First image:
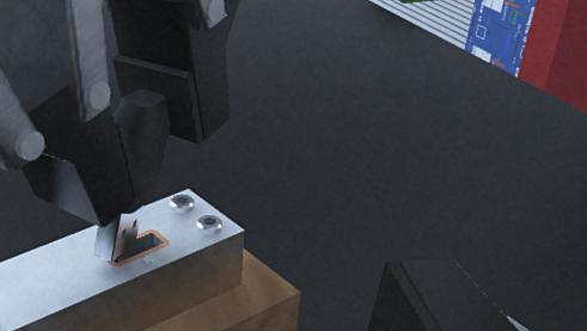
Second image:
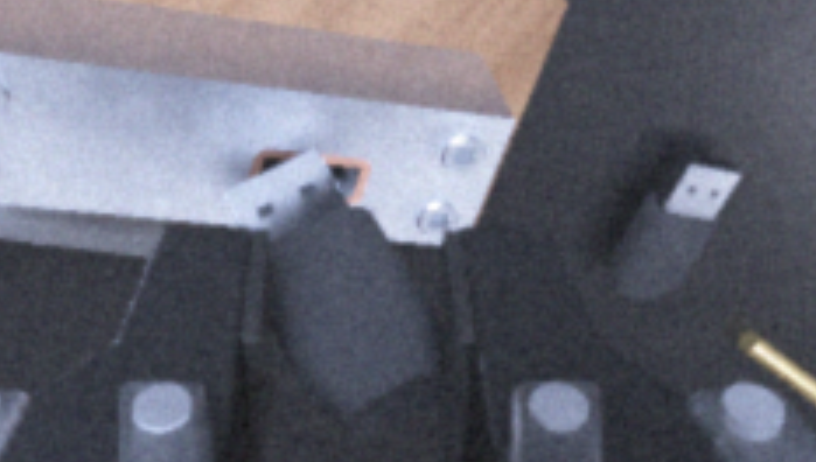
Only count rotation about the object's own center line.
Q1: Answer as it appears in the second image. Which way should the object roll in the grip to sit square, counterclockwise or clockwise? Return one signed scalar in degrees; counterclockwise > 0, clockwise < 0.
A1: -14.1
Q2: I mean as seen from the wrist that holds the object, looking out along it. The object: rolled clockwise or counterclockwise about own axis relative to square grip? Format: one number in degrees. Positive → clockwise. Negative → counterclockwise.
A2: -14.1
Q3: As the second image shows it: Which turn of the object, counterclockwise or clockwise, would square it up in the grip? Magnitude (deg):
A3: Clockwise, 14.1°
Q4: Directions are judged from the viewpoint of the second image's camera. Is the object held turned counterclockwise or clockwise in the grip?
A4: Counterclockwise
